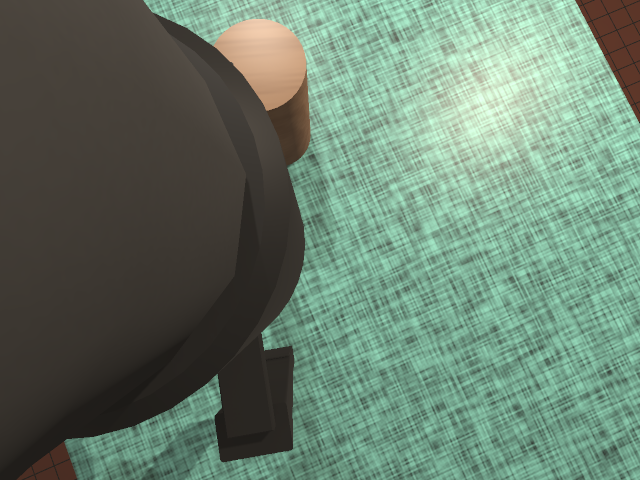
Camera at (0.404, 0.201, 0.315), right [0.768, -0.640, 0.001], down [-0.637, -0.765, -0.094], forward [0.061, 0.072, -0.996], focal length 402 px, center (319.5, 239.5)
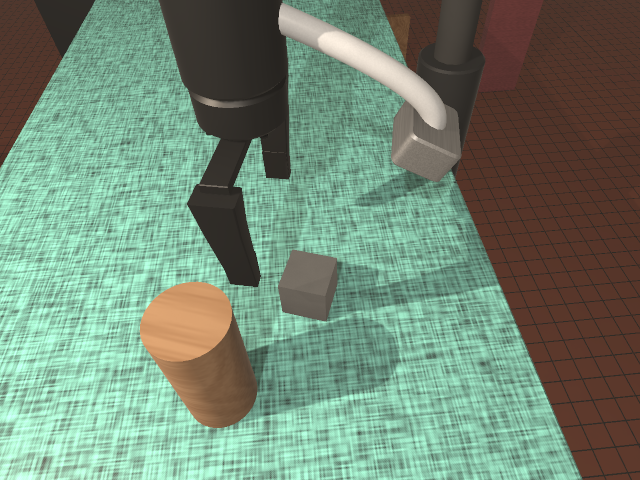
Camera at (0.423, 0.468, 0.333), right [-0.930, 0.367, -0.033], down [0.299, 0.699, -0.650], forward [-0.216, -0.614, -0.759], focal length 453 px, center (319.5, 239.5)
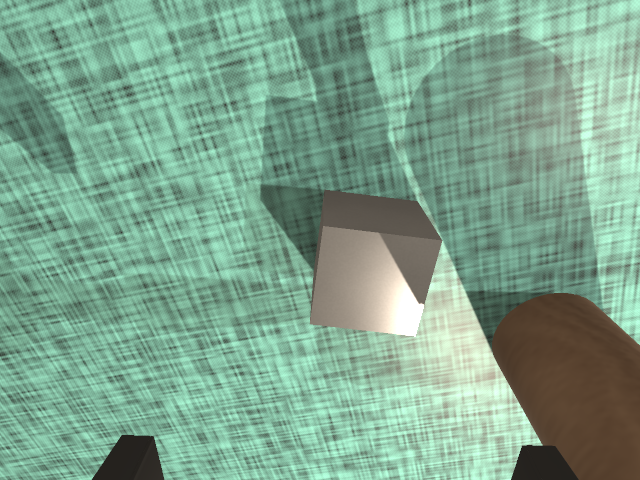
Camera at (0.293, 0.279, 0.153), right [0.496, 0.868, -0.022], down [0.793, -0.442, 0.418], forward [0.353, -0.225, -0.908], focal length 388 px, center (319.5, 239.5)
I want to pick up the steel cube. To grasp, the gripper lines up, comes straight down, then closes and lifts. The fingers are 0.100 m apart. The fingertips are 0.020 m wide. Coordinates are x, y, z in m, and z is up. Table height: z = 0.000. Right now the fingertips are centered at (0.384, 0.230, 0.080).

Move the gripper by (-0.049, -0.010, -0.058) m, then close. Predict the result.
A finger hits the steel cube on the way in.
